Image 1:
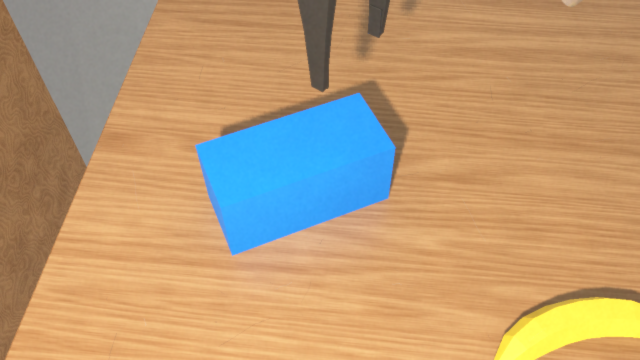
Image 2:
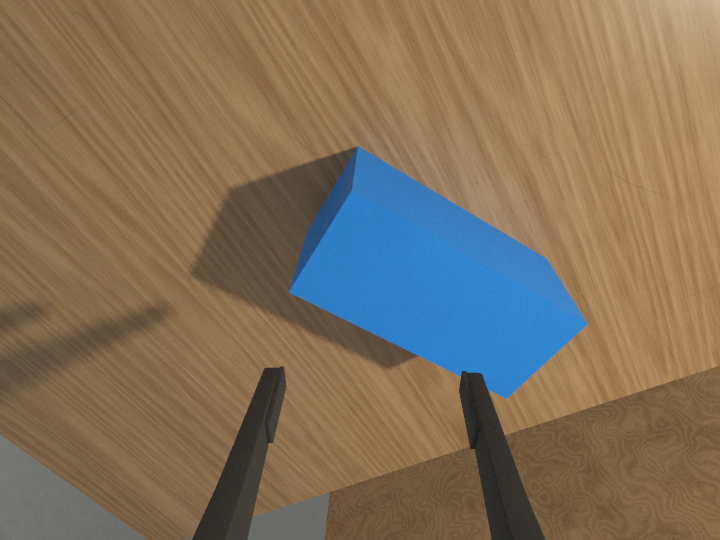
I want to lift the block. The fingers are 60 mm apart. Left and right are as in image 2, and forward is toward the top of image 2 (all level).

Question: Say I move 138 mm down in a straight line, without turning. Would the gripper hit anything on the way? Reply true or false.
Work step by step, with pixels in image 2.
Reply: Path of the gripper's tip: [372, 378] to [375, 213]
Height above the table: 144 mm to 6 mm
After 76 mm, a finger hits the block at [310, 272].
Answer: true
